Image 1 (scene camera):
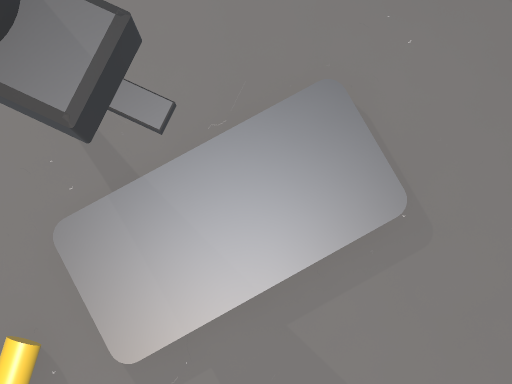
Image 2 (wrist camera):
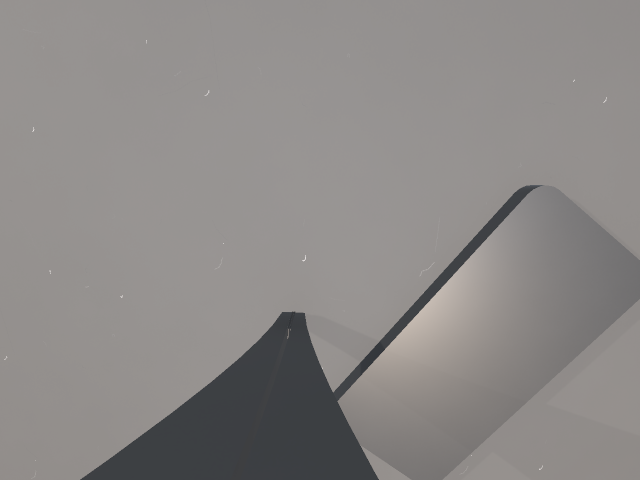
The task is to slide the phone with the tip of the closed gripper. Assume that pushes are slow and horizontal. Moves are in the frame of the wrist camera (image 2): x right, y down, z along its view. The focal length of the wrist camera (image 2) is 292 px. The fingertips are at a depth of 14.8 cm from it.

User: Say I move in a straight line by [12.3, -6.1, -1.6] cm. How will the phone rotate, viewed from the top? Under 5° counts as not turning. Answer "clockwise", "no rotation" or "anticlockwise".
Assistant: clockwise

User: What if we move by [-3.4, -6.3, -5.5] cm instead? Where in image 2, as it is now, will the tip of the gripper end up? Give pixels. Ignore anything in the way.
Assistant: [172, 165]

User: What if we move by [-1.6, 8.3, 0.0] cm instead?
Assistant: [262, 479]

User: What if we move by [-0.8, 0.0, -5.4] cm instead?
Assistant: [254, 360]

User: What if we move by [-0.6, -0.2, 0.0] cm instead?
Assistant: [280, 311]
